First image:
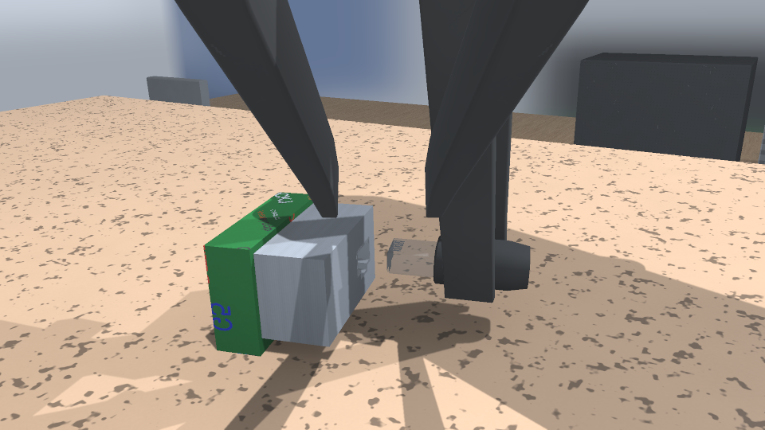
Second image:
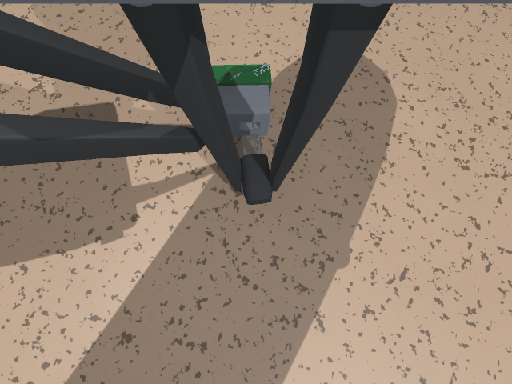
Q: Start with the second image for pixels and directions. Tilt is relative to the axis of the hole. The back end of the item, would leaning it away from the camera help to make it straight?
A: No
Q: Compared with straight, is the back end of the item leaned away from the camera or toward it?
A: Away from the camera
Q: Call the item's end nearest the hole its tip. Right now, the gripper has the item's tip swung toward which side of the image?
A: Left
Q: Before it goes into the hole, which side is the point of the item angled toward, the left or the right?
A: It's angled toward the left.
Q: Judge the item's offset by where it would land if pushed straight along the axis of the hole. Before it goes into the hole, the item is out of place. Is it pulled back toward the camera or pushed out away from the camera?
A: Pulled back
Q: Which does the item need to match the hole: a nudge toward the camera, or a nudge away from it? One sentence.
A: It needs a nudge away from the camera.
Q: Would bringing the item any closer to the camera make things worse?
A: Yes
